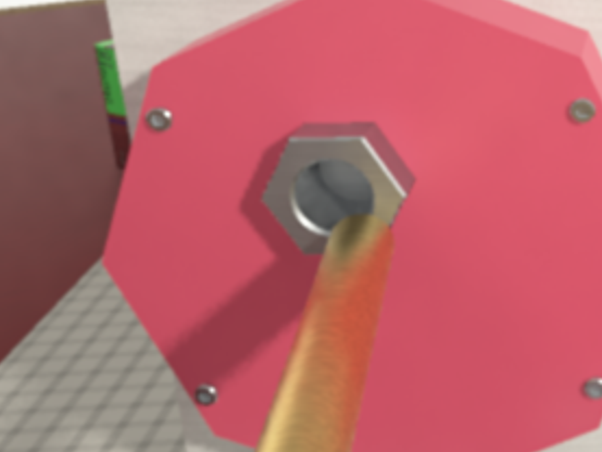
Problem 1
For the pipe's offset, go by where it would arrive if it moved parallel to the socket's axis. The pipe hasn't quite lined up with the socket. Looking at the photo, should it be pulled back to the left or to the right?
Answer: It should be pulled back to the left.
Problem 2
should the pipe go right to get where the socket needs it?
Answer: no
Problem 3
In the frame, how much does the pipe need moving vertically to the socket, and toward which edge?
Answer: 9.9 mm, toward the top edge
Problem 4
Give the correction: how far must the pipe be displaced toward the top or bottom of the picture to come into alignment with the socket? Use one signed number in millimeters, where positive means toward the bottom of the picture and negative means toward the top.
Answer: -9.9 mm
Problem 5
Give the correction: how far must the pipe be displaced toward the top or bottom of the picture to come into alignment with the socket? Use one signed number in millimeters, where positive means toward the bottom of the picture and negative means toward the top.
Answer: -9.9 mm
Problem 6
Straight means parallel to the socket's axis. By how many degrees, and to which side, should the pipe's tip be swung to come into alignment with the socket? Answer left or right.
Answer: 9 degrees, right
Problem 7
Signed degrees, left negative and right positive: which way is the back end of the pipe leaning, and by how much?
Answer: +9°
